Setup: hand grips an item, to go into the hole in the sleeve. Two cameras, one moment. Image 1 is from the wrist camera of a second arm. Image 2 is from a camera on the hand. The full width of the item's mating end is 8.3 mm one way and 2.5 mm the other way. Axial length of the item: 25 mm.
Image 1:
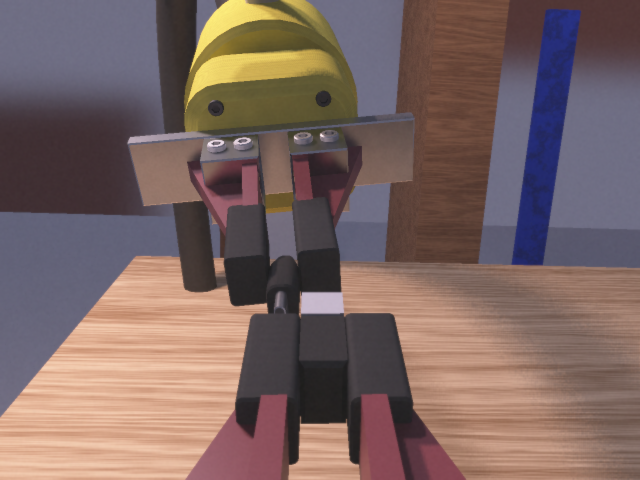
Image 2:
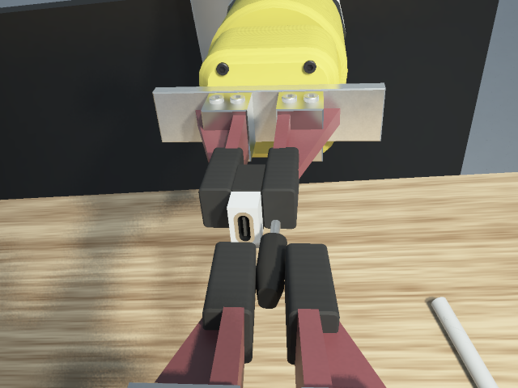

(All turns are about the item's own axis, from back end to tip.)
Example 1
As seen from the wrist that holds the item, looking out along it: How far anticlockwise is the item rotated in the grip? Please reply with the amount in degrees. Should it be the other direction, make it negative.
0
